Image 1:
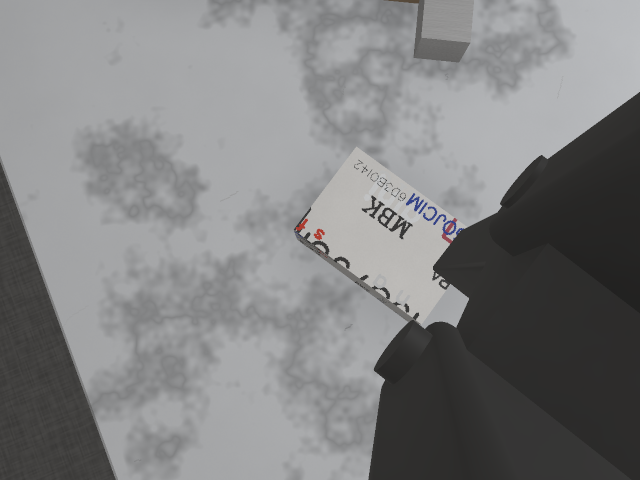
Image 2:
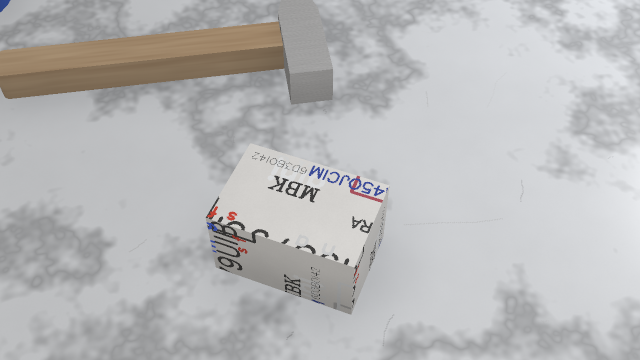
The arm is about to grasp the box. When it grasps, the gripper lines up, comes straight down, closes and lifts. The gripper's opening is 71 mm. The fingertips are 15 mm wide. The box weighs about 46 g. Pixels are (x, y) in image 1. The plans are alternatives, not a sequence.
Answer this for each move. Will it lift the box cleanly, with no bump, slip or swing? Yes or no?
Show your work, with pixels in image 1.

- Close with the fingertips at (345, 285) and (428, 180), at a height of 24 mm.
Way in: clear.
The fingers overlap it by 22 mm from their tips.
Width at the pads: 51 mm
Once gripped, the pads press on it head-on.
Weight: about 46 g
Center of mass: (383, 239), 1 mm horizontally from the middle of where it's gripped
The pads can hold that.
Answer: Yes

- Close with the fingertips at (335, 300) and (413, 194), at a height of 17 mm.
Way in: clear.
The fingers overlap it by 29 mm from their tips.
Width at the pads: 51 mm
Once gripped, the pads press on it head-on.
Weight: about 46 g
Center of mass: (383, 239), 2 mm horizontally from the middle of where it's gripped
The pads can hold that.
Answer: Yes

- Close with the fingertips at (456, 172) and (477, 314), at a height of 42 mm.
Way in: clear.
The fingers overlap it by 4 mm from their tips.
They meet a corner or a slope.
That's too steep for friction to hold.
Answer: No

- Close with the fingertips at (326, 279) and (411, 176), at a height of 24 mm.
Way in: clear.
The fingers overlap it by 22 mm from their tips.
Width at the pads: 51 mm
Once gripped, the pads press on it head-on.
Weight: about 46 g
Center of mass: (383, 239), 10 mm horizontally from the middle of where it's gripped
The pads can hold that.
Answer: Yes

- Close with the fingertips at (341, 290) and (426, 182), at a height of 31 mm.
Way in: clear.
The fingers overlap it by 14 mm from their tips.
Width at the pads: 51 mm
Once gripped, the pads press on it head-on.
Weight: about 46 g
Center of mass: (383, 239), 1 mm horizontally from the middle of where it's gripped
The pads can hold that.
Answer: Yes

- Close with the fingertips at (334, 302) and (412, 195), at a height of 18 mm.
Way in: clear.
The fingers overlap it by 28 mm from their tips.
Width at the pads: 51 mm
Once gripped, the pads press on it head-on.
Weight: about 46 g
Center of mass: (383, 239), 2 mm horizontally from the middle of where it's gripped
The pads can hold that.
Answer: Yes
